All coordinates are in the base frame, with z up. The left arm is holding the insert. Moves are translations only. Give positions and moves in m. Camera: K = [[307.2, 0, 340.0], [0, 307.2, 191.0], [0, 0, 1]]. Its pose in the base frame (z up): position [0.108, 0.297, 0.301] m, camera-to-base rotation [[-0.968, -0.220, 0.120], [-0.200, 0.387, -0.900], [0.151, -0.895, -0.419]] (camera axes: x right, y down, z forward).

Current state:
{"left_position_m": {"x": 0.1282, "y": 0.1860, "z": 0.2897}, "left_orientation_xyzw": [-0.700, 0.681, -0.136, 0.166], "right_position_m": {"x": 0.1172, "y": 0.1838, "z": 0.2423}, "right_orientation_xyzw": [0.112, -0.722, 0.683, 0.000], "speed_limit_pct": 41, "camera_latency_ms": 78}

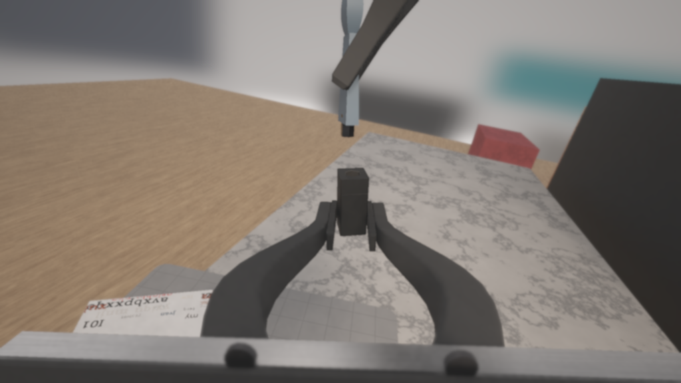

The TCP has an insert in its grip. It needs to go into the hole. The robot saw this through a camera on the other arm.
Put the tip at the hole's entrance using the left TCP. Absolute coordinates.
{"x": 0.1235, "y": 0.1893, "z": 0.2773}

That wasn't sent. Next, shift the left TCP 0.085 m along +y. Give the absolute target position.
{"x": 0.1282, "y": 0.2710, "z": 0.2897}
